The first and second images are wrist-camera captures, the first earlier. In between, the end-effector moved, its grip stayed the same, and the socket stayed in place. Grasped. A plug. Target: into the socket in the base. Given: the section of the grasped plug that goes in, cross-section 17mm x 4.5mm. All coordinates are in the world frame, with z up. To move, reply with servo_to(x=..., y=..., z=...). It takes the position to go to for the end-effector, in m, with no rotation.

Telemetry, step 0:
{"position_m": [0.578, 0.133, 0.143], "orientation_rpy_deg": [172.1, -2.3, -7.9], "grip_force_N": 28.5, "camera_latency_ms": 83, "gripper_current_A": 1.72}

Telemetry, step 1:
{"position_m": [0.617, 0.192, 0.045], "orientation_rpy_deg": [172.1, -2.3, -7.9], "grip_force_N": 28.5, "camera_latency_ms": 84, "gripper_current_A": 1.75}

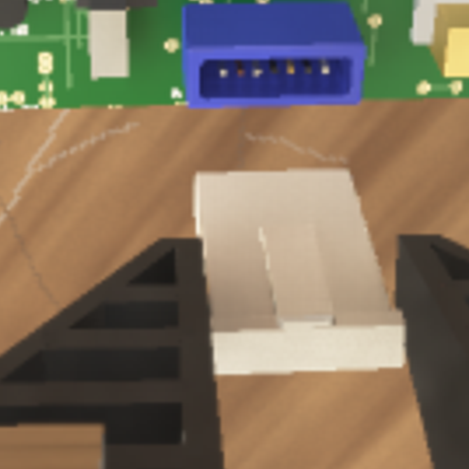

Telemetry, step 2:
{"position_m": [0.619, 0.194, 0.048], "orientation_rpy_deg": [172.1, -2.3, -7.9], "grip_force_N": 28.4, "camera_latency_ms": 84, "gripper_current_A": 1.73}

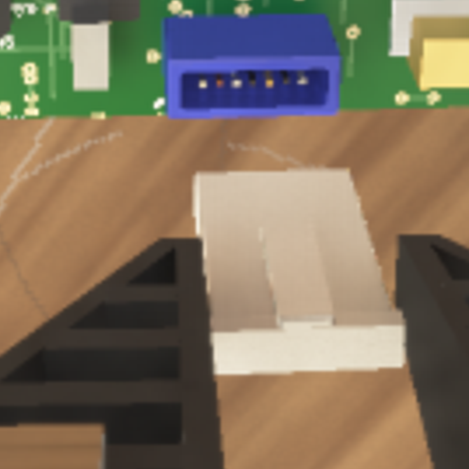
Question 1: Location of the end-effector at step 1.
[0.617, 0.192, 0.045]
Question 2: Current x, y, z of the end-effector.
[0.619, 0.194, 0.048]
